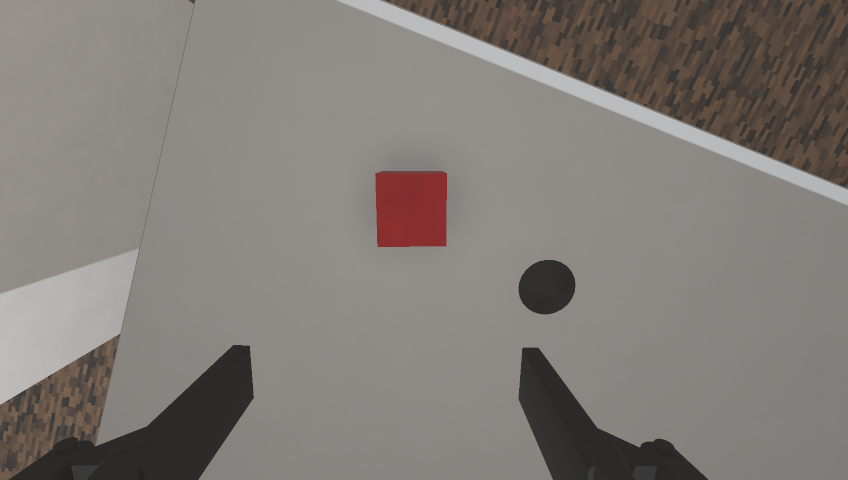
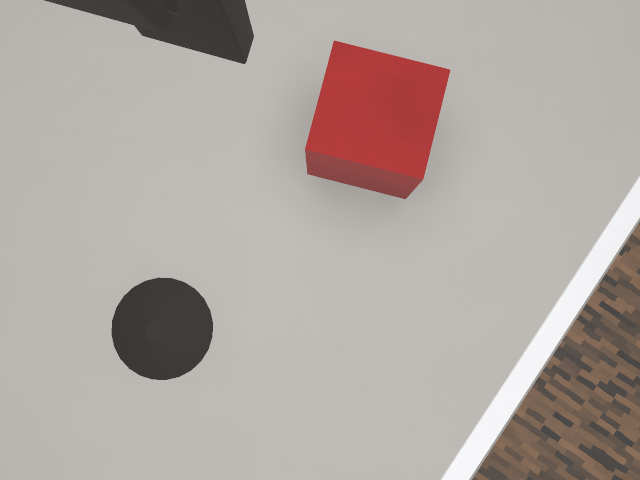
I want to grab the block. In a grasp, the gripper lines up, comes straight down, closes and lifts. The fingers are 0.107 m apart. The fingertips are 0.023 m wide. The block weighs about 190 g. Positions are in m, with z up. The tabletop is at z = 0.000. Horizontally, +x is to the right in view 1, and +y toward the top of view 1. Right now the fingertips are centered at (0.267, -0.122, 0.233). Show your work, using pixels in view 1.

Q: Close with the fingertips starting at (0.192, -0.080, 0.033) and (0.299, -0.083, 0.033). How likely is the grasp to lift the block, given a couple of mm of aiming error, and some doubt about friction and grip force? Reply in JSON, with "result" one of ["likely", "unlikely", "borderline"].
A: Open fingertips: (316, 206) and (439, 209)
Their height above the table: 0.033 m
Way in: a finger hits the block at (446, 200).
Answer: {"result": "unlikely"}
